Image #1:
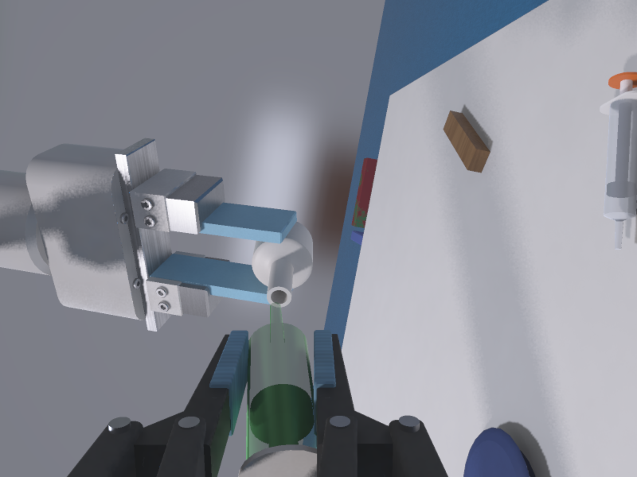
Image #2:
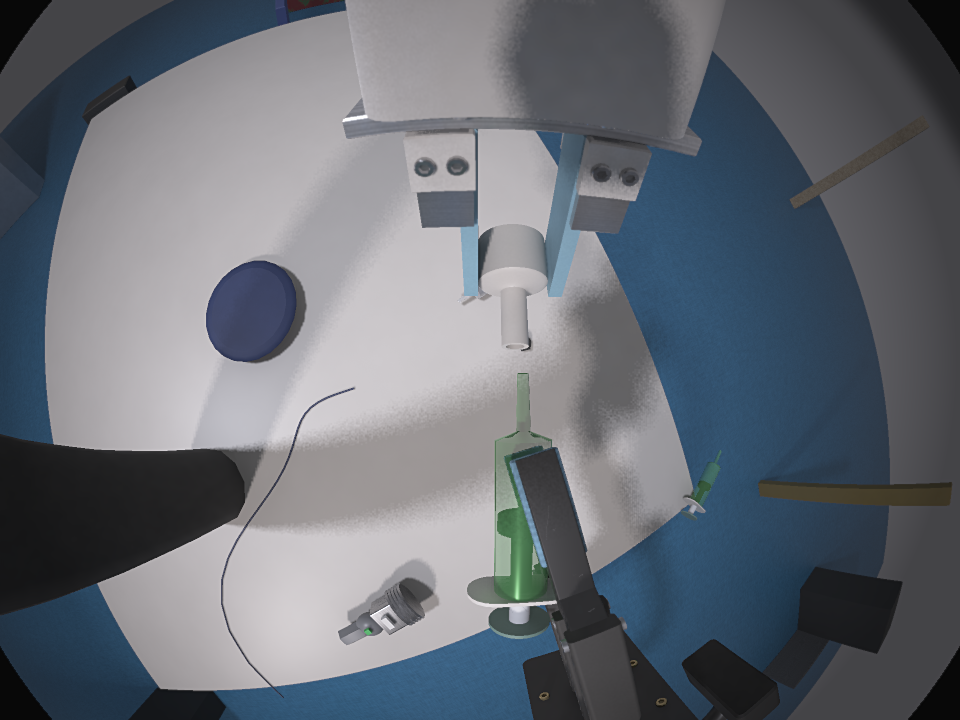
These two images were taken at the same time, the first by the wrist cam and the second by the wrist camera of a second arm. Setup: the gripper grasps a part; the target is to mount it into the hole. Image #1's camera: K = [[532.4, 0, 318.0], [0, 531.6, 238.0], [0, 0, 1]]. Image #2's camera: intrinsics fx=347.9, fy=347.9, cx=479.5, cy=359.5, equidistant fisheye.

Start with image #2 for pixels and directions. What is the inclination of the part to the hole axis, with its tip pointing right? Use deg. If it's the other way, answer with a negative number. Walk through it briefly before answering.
Tip at (522, 373)
50 mm back along its center line: (522, 512)
If it were straight, that would be at (524, 516)
The difference has a component of 1.3 px left
At about 2.86 px/mm, that's 1.3 / 2.86 = 0.5 mm
Its rear end leans asin(0.5 / 50) = 1° that way, so its tip points right
Answer: 1
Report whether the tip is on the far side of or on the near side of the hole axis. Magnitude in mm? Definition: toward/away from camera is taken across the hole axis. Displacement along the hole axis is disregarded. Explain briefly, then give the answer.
Image #2: tip at (522, 373), hole at (515, 346)
Image #1: tip at (275, 306), hole at (279, 297)
Let g be the gap along the axis, d the offset away from image #2's camera, and s the offset to the right in image #2
s ≈ 2.6 mm
In image #2 it looks 9.4 mm out along the axis: 0.97 g + 0.26 d = 9.4
In image #1 it looks -1.1 mm across the axis (right is positive): 0.97 d - 0.23 s = -1.1
Solving: g = 9.8 mm, d = -0.5 mm
Answer: 0.5 mm to the near side
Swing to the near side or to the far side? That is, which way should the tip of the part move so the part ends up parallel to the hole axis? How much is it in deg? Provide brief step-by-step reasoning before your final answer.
If it were straight, the part would be seen about 79° from end-on
It's seen about 85° from end-on
Its rear end leans 85 - 79 = 6° to the far side, so its tip points to the near side
Answer: 6° to the far side
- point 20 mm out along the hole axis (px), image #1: (275, 328)
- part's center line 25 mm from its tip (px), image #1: (277, 349)
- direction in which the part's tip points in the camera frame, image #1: [-0.11, -0.47, 0.88]
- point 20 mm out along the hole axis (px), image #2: (516, 402)
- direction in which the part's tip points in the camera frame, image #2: [0.00, -0.99, 0.13]
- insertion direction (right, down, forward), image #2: [0.00, -0.97, 0.22]
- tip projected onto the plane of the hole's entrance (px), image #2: (522, 346)
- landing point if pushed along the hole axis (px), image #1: (276, 291)
